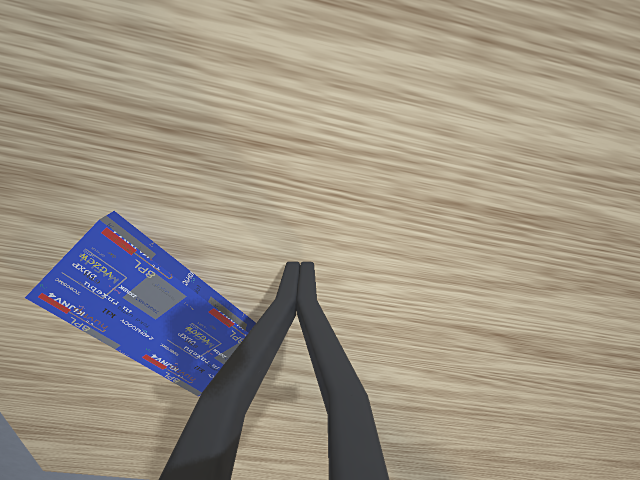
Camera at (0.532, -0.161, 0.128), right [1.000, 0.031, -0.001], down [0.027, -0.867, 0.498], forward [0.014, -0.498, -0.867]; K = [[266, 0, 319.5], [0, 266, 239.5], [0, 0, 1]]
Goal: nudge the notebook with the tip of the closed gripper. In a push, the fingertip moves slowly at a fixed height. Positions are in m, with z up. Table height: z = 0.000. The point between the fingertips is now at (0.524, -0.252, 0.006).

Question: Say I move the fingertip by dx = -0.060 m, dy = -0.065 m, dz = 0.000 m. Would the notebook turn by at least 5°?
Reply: Yes

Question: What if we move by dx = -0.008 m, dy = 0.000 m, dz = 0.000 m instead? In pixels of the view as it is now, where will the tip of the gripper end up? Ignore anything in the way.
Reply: (285, 270)
